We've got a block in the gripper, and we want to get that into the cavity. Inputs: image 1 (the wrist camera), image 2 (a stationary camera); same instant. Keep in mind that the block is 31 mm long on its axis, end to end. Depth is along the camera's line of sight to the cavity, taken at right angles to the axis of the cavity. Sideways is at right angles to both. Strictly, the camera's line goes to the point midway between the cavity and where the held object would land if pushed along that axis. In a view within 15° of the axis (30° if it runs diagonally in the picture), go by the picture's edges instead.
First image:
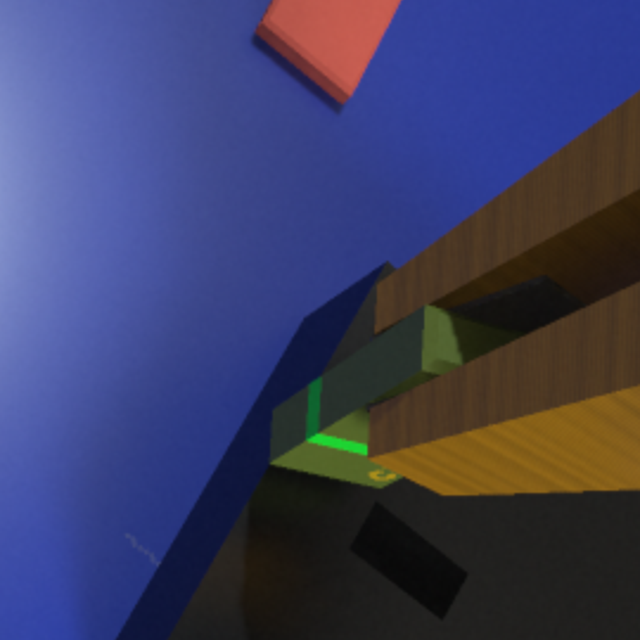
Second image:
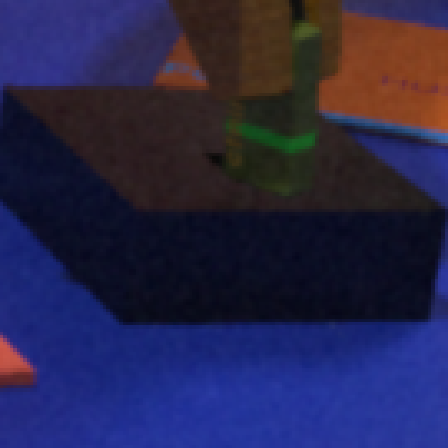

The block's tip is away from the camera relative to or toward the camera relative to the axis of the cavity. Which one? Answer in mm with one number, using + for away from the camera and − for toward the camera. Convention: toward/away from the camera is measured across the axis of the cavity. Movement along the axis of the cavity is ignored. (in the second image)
-17.1
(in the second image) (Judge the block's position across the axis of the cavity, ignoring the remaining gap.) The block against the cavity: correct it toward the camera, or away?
away
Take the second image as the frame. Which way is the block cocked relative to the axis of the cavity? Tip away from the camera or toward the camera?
away
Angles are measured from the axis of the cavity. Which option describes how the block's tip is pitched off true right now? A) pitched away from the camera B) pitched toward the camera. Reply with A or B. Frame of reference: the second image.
A
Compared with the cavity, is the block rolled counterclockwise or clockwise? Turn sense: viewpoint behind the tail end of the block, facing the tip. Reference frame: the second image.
counterclockwise
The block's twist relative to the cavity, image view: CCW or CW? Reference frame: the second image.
CCW
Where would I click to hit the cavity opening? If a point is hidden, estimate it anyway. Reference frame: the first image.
x=409, y=561
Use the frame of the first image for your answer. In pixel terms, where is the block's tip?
x=322, y=452
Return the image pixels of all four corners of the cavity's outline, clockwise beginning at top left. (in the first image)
x=376, y=500, x=468, y=573, x=442, y=621, x=348, y=549
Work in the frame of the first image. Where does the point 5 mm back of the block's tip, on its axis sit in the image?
x=346, y=438
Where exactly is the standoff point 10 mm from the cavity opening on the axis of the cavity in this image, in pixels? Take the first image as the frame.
x=457, y=549
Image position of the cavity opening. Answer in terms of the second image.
x=237, y=167
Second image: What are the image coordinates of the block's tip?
x=267, y=185
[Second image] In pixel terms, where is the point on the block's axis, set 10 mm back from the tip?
x=270, y=132
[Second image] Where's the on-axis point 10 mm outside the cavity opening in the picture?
x=245, y=115
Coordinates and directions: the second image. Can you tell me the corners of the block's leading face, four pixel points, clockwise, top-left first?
x=231, y=178, x=247, y=173, x=304, y=193, x=288, y=199
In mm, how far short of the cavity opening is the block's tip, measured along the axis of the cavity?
3.0 mm
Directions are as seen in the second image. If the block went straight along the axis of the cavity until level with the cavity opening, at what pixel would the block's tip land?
x=265, y=202
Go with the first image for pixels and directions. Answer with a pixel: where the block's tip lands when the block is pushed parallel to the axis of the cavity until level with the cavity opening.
x=310, y=457
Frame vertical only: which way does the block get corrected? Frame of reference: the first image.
Toward the bottom
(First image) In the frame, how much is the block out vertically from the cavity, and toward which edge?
15.6 mm, toward the top edge
